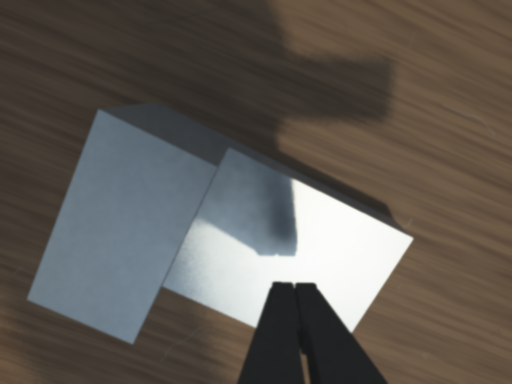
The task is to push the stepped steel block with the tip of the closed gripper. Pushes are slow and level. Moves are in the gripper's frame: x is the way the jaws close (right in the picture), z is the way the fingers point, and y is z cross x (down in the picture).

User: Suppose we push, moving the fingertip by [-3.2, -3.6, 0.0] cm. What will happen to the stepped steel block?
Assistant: It slides, and turns counterclockwise by about 15° (seen from above).

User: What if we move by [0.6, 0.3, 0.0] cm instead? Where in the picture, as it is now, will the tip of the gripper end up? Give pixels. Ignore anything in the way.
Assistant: [313, 304]
